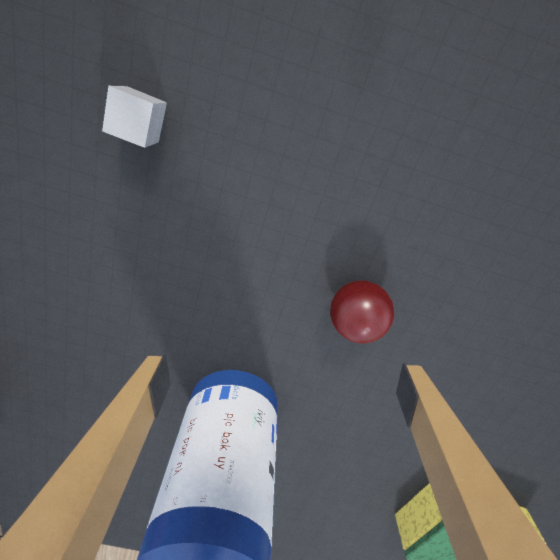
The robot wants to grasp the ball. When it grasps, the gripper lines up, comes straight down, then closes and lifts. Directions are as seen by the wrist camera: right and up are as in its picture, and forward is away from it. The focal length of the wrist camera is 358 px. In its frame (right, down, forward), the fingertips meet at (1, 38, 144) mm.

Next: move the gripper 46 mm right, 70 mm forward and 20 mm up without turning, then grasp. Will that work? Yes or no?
Yes

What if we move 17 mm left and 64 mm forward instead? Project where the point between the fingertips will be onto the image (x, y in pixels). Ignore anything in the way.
(253, 344)

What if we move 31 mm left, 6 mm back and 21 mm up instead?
(203, 324)

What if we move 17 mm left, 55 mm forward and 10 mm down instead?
(251, 365)

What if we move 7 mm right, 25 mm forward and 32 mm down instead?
(298, 427)

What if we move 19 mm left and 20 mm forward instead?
(241, 362)

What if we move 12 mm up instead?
(283, 343)

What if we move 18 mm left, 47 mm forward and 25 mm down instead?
(248, 397)

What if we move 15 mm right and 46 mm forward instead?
(311, 351)
